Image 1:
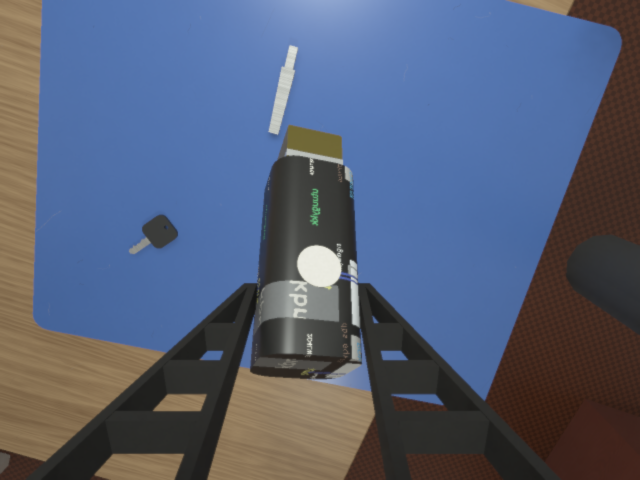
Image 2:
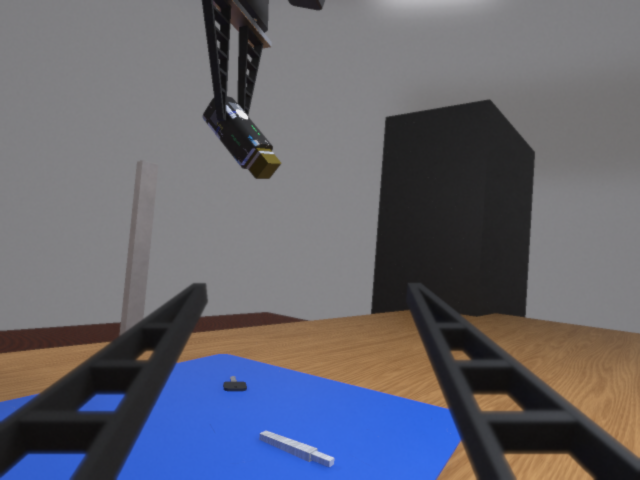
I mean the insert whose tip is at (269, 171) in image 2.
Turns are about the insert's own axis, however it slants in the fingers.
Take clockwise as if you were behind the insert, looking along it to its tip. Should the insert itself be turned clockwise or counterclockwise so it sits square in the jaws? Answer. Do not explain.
counterclockwise
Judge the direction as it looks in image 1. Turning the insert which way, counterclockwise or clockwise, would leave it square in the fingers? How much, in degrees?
counterclockwise, 17°
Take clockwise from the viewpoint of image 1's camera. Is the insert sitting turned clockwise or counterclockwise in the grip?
clockwise
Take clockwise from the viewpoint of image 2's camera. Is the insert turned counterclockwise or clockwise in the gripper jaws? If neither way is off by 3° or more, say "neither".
counterclockwise
